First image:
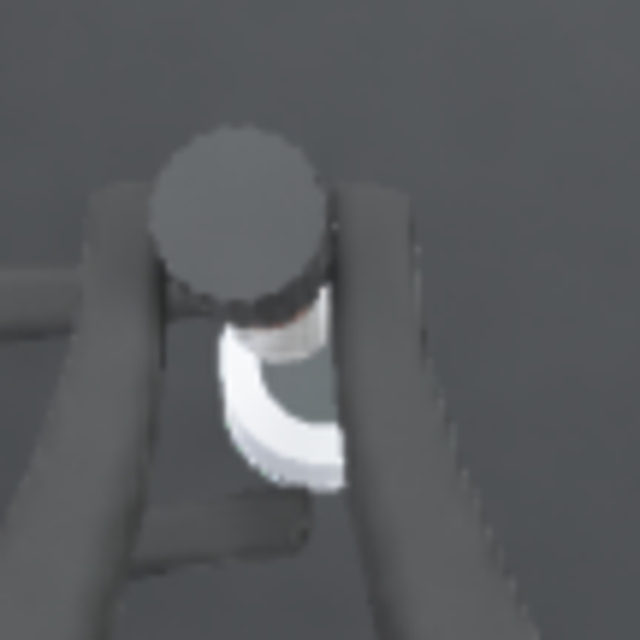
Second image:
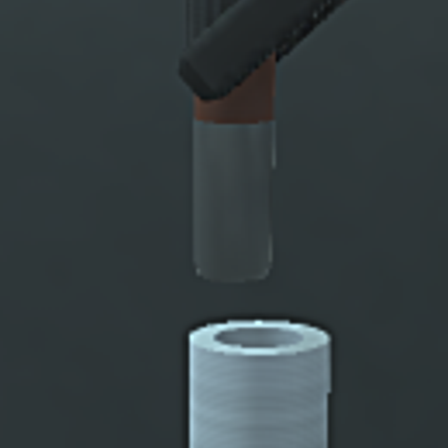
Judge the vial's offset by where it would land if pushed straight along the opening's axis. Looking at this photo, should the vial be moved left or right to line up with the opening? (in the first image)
It should be moved right.

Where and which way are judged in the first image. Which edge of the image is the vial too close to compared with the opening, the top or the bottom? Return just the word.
top

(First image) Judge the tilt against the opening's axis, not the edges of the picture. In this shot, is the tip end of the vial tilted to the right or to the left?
It's tilted to the right.

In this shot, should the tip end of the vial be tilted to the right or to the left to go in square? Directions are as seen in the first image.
It should be tilted to the left.
